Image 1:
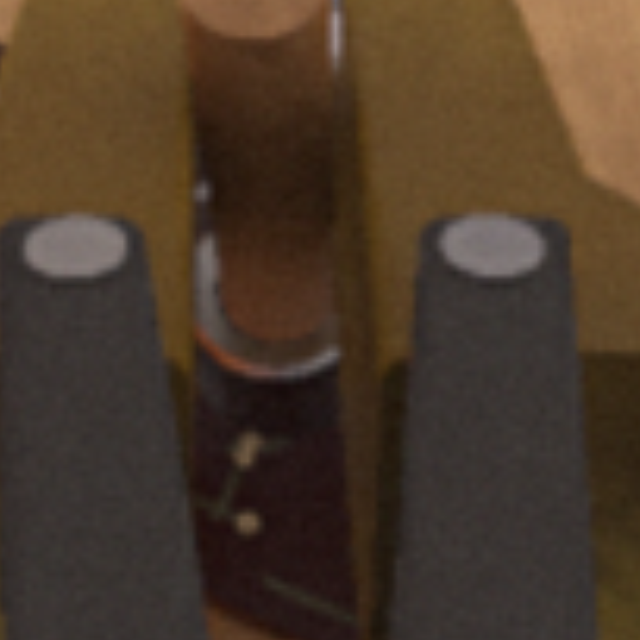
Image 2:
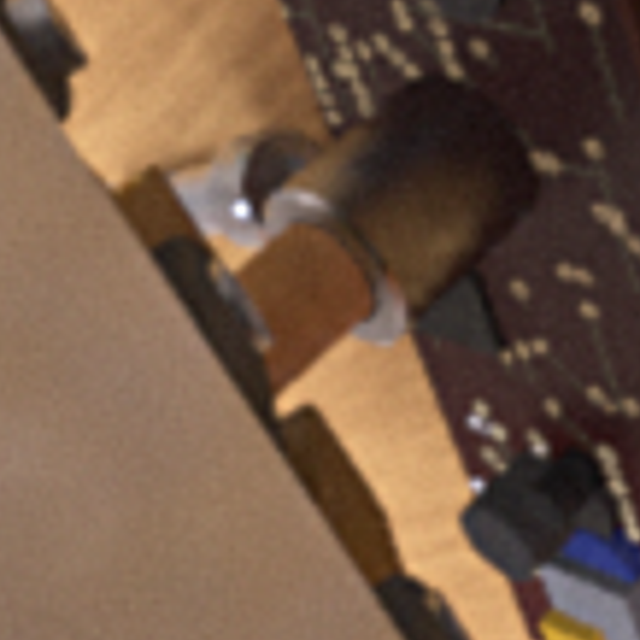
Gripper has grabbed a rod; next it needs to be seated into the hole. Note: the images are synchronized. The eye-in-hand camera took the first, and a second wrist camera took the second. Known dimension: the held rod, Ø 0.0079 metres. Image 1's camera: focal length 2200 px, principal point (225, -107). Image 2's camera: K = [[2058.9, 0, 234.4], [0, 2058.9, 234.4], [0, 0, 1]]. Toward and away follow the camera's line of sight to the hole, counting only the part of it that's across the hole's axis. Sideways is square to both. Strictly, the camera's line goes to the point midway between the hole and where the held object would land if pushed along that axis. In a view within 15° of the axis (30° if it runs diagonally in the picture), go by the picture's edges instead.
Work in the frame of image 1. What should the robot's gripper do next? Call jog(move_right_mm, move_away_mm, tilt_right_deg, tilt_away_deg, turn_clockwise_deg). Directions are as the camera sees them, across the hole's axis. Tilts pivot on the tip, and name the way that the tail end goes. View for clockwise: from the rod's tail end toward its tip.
jog(-0.2, 0.0, 0, 0, 0)
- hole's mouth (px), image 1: (275, 286)
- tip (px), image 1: (278, 285)
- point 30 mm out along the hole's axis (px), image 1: (261, 88)
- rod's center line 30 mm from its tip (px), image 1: (263, 86)
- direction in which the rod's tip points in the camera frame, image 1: [0.05, 0.52, 0.85]
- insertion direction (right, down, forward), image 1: [0.05, 0.52, 0.85]
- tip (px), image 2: (326, 271)
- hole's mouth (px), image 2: (329, 271)
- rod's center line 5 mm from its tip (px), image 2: (274, 317)
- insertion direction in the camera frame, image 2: [0.69, -0.58, 0.43]
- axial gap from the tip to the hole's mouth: 0.2 mm
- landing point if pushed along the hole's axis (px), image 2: (328, 269)
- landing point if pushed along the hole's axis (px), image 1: (278, 286)
